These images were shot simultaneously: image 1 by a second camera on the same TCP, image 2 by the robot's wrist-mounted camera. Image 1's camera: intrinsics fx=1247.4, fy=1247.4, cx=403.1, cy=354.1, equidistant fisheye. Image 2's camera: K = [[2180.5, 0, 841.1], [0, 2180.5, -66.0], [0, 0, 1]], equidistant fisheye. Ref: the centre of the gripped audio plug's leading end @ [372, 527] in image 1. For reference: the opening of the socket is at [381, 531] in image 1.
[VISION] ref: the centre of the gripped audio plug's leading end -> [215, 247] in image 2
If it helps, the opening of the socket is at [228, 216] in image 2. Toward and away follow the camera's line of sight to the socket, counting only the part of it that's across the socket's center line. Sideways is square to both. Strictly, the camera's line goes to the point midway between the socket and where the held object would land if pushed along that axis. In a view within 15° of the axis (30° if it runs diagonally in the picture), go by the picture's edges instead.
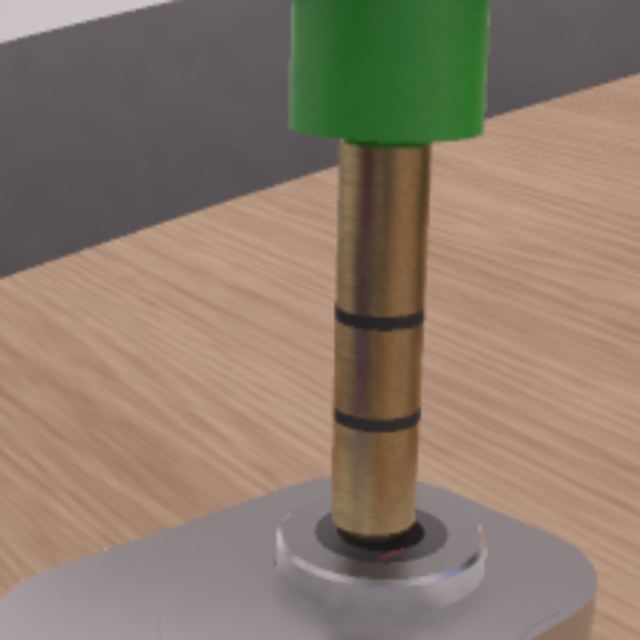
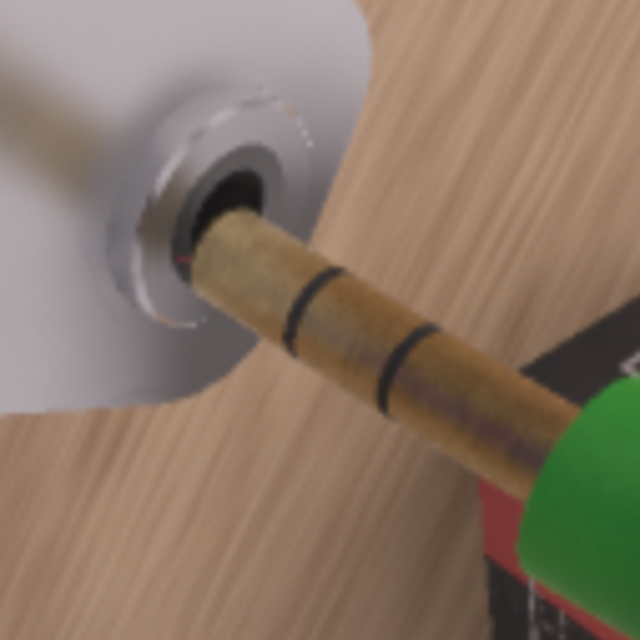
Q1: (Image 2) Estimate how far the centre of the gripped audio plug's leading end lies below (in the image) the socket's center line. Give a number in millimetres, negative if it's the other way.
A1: 2.1
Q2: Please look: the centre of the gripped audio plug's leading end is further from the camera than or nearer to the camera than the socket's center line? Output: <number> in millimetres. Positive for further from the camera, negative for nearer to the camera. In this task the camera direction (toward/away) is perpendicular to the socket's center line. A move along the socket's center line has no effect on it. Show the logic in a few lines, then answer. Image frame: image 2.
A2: Image 2: tip at [215, 247], socket at [228, 216]
Image 1: tip at [372, 527], socket at [381, 531]
Let g be the gap along the axis, d the offset away from image 2's camera, and s the offset downward in image 2
s ≈ 2.1 mm
In image 2 it looks 0.4 mm out along the axis: 0.83 g + 0.56 d - 0.01 s = 0.4
In image 1 it looks -0.7 mm across the axis (right is positive): 0.89 d + 0.46 s = -0.7
Solving: g = 1.8 mm, d = -1.9 mm
Answer: -1.9
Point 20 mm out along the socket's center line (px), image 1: [390, 283]
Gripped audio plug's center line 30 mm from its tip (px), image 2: [589, 478]
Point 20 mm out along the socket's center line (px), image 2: [463, 361]
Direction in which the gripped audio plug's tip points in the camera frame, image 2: [-0.84, -0.37, 0.40]
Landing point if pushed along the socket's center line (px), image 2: [197, 235]
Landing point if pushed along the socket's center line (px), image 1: [372, 547]
